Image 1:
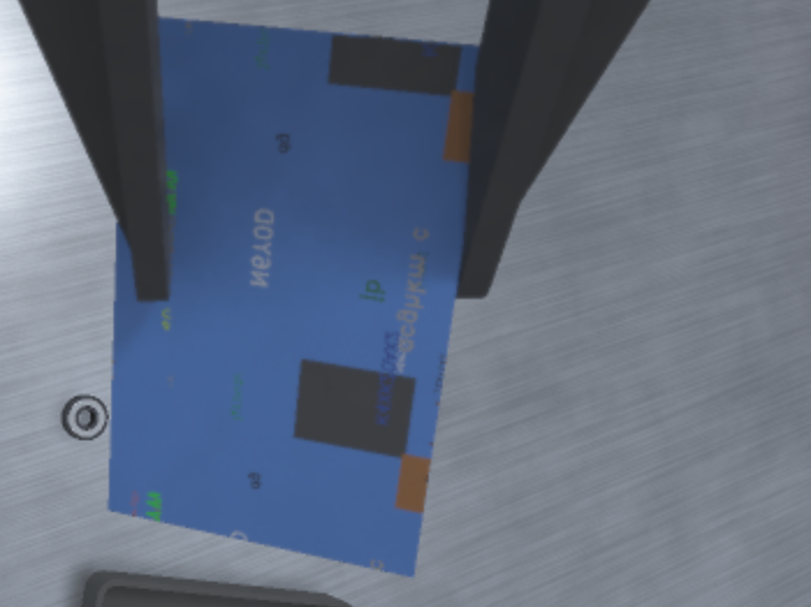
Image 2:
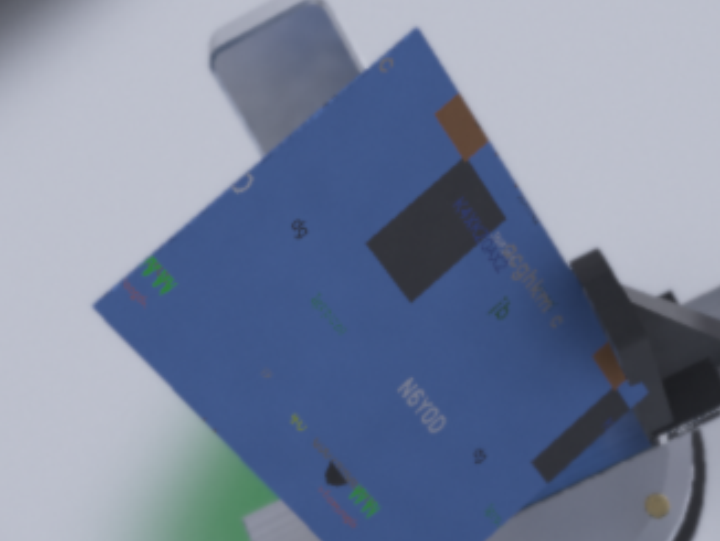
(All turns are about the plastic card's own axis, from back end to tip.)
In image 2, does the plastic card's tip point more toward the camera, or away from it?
toward
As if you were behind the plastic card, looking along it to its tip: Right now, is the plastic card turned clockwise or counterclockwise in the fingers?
clockwise
